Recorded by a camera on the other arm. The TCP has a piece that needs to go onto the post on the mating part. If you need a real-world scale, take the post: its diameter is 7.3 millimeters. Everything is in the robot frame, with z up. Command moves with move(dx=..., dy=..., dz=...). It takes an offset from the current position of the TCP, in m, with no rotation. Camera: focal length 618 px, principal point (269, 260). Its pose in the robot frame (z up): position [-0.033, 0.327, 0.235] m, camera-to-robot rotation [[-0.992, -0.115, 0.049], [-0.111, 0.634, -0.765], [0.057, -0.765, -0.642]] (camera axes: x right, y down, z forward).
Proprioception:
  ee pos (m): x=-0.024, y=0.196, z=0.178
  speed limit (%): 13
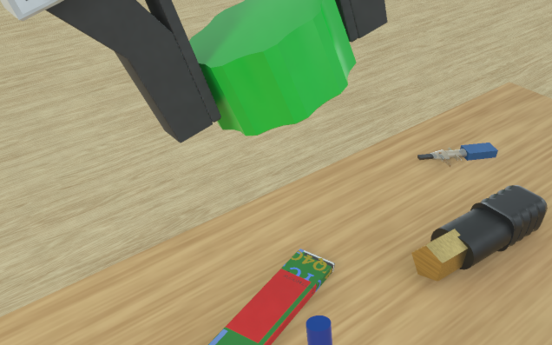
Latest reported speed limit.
13%
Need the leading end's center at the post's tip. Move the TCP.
move(dx=-0.015, dy=0.006, dz=-0.067)
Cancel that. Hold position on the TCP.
move(dx=0.000, dy=0.000, dz=0.000)
